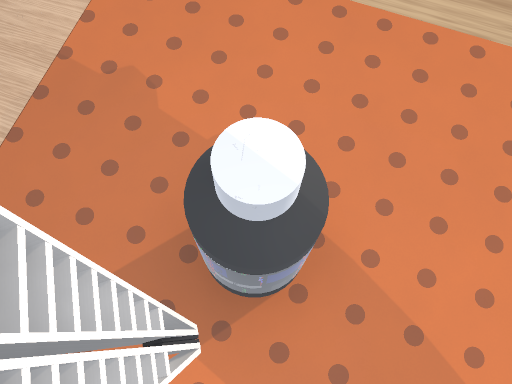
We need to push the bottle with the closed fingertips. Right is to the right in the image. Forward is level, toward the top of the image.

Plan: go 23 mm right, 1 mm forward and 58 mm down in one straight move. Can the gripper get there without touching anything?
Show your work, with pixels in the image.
Path of the gripper's tip: (189, 340) to (257, 343)
Height above the table: 74 mm to 16 mm
Nothing is in the way.
Answer: Yes
